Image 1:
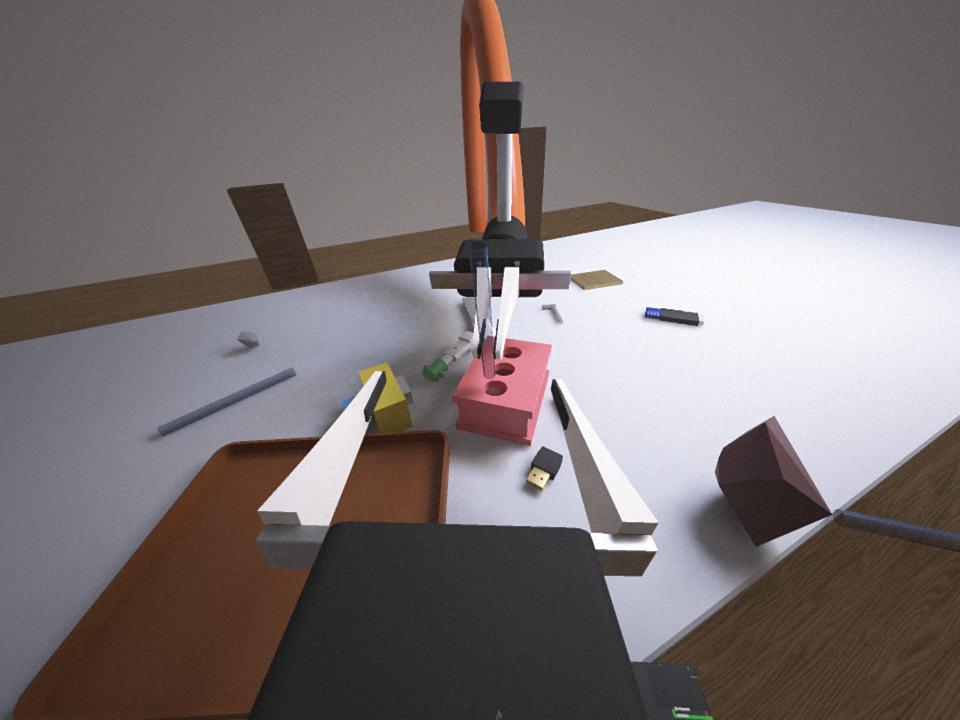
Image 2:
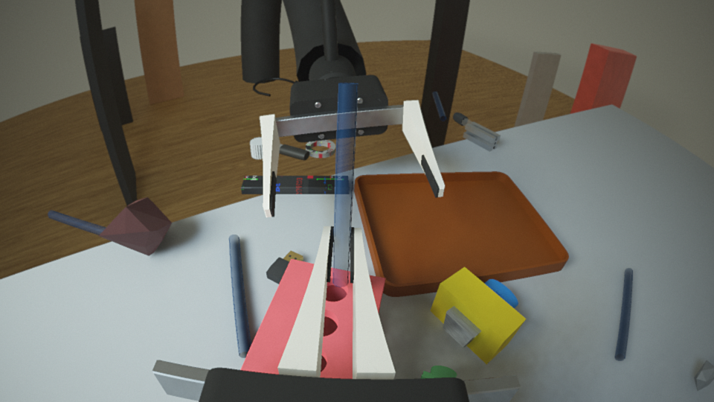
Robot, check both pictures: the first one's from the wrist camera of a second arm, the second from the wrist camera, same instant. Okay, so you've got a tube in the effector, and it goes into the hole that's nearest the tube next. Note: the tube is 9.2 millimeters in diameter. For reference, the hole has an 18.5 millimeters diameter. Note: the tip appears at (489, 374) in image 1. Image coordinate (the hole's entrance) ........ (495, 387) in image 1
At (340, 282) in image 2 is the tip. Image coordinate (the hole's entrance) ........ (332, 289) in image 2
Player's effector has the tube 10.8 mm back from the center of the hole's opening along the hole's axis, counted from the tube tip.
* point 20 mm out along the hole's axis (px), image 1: (494, 367)
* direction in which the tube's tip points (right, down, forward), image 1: [0.07, 0.64, 0.77]
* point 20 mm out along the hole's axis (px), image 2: (333, 267)
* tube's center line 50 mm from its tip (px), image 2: (343, 202)
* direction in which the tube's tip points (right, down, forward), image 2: [-0.05, 0.92, 0.38]
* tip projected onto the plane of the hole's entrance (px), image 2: (340, 293)
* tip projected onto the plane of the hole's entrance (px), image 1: (490, 385)
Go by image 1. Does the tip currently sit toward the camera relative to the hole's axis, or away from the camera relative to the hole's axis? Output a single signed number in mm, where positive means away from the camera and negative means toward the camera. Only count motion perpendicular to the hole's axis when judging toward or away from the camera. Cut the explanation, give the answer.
3.5
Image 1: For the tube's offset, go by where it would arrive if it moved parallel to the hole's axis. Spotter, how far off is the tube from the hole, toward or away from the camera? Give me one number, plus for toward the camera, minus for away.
-3.5 mm
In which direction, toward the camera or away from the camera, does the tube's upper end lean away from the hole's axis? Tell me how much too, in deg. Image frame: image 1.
toward, 15.0°
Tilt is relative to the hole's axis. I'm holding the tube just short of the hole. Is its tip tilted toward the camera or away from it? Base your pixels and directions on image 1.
Away from the camera.
